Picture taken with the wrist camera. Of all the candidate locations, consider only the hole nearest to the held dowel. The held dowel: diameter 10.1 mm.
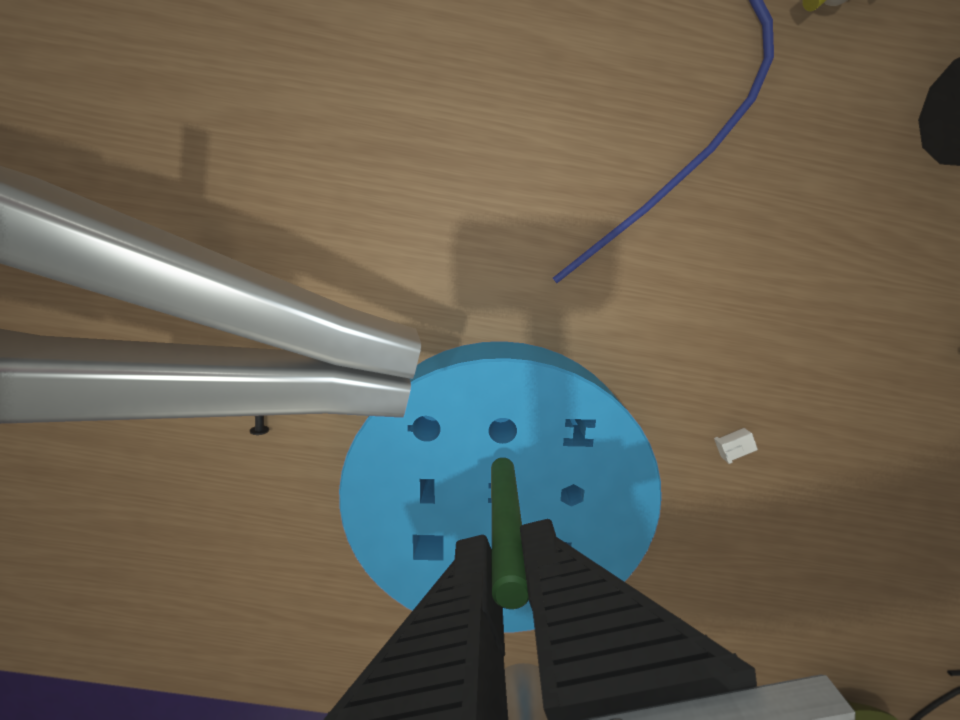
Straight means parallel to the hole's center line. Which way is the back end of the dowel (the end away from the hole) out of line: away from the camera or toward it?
Toward it
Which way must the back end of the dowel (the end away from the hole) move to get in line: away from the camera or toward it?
Away from the camera
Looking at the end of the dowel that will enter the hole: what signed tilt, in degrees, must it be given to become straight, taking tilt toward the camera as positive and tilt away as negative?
6°
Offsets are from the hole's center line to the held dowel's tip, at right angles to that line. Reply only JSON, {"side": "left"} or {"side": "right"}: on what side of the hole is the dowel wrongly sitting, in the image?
{"side": "left"}
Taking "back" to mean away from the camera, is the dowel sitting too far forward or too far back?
too far back
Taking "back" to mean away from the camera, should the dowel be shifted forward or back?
forward
